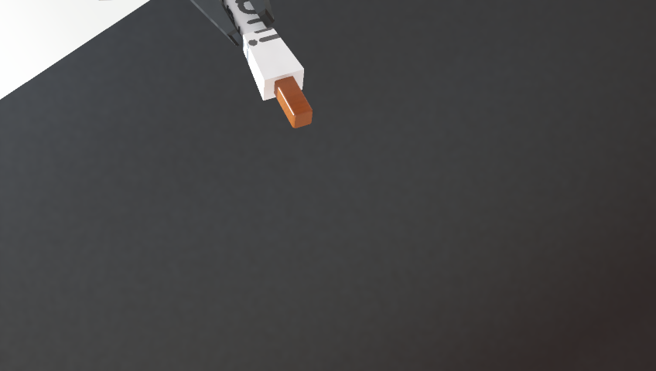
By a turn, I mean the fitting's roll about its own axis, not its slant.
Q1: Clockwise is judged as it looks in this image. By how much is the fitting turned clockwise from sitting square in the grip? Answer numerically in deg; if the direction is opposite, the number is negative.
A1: 26.8

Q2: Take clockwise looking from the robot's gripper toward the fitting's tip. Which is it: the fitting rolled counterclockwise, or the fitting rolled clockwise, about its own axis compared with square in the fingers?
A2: Counterclockwise

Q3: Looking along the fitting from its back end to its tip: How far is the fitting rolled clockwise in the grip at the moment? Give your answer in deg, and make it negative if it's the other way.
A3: -26.8

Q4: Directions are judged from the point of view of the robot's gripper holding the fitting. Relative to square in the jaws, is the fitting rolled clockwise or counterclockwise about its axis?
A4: Counterclockwise
